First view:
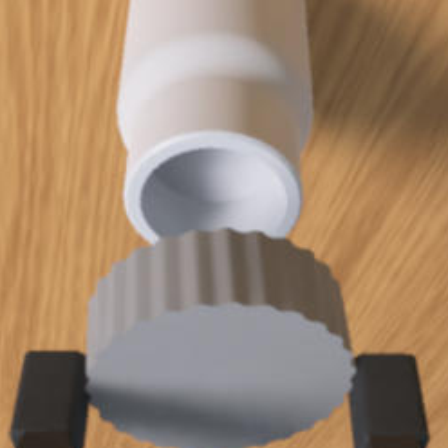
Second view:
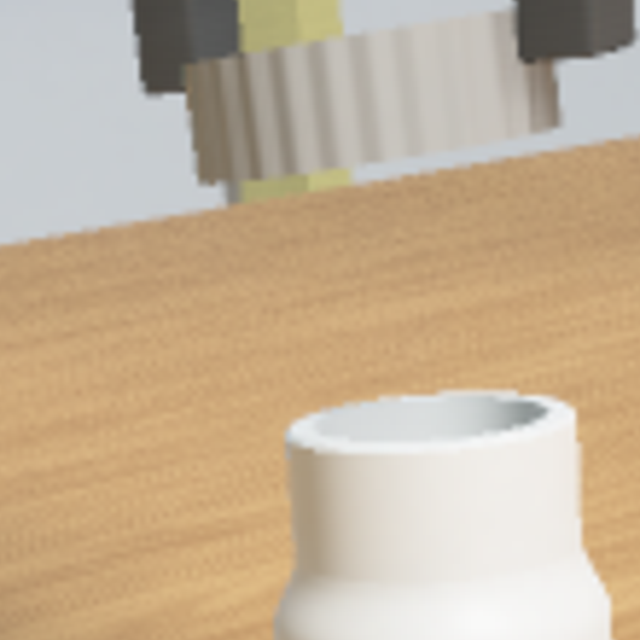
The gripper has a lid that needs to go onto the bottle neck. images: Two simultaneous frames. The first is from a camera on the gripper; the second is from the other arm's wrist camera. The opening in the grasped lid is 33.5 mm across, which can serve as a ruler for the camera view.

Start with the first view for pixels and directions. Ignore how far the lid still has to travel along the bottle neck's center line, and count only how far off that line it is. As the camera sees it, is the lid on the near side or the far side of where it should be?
the near side

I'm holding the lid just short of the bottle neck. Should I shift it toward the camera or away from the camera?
I should shift it away from the camera.

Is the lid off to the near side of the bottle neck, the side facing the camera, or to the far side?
near

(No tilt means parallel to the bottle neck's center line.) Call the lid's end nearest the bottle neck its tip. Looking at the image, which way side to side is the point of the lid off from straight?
Left

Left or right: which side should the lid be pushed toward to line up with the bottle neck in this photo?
left

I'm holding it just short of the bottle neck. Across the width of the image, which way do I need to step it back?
To the left.
